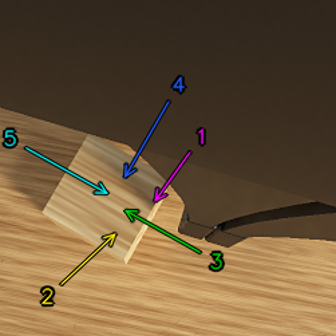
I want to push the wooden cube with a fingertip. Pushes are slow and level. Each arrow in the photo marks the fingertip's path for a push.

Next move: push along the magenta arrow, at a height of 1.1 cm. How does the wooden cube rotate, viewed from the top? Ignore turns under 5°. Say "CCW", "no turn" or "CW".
CW
